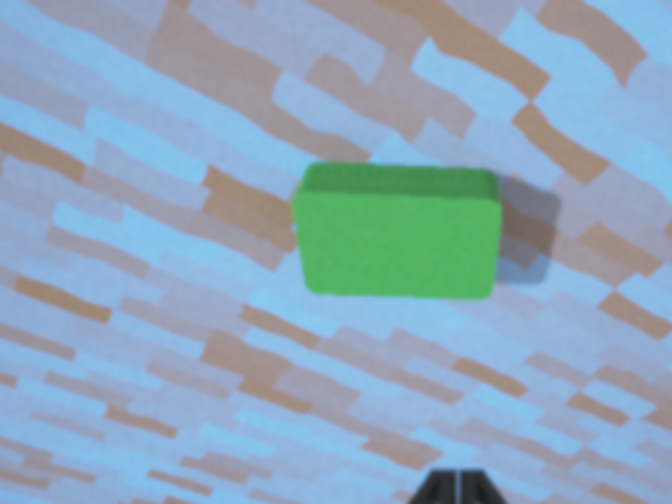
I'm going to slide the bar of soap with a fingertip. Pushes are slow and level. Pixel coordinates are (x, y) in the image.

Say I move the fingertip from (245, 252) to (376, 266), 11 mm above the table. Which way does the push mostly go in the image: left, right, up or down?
right

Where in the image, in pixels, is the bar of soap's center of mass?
(400, 233)

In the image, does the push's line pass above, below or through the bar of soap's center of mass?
Below it

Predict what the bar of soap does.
It slides, and turns counterclockwise by about 20° (seen from above).
